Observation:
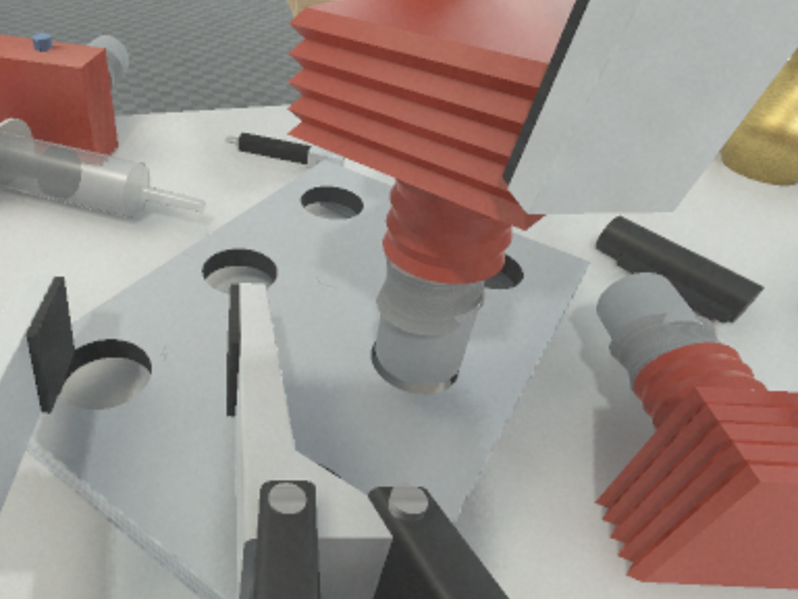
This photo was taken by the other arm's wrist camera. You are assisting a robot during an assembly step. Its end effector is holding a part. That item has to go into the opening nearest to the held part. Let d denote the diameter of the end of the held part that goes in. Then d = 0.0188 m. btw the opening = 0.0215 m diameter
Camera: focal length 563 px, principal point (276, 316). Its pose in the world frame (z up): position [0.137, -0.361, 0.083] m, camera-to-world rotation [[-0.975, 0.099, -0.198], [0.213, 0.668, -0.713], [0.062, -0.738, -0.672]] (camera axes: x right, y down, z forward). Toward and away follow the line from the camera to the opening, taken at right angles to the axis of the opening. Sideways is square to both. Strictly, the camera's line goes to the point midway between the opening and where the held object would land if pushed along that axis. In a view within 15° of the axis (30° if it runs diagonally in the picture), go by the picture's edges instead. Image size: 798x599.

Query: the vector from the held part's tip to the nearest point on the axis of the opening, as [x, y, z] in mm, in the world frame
[-4.6, -7.0, 0.0]

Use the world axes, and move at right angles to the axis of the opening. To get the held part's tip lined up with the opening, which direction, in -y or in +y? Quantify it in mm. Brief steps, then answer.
Move right ≈ -0.3 mm, along [-0.82, 0.58, 0.00]
Move away from the camera ≈ 8.4 mm, along [-0.58, -0.82, 0.00]
y: -0.3 × 0.58 + 8.4 × -0.82 = -7.1 mm
So: -y, 7.1 mm

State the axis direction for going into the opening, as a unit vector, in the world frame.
[0.00, 0.00, -1.00]

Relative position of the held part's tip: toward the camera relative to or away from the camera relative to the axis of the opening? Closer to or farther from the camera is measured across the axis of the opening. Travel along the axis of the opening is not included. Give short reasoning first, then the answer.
Lower end at (417, 355), opening at (414, 360)
Gap along the axis ≈ 9.9 mm
Pushed straight in, it lands at (407, 384)
Its miss has a component of 24.9 px toward the camera
Scale that way ≈ 2.97 px/mm
Offset = 24.9 / 2.97 = 8.4 mm
So: toward

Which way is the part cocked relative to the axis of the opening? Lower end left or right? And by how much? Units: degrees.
right, 4 degrees

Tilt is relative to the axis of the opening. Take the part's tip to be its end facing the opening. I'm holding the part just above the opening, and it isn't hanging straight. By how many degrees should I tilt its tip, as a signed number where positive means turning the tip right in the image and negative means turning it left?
-4°
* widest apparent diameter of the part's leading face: 83 px
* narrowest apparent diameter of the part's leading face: 54 px
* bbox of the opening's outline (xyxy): [370, 330, 458, 394]
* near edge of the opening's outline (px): (404, 391)
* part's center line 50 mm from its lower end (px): (468, 137)
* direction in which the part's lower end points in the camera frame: [-0.01, 0.76, 0.65]
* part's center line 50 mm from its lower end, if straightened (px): (488, 142)
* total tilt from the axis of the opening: 4 degrees
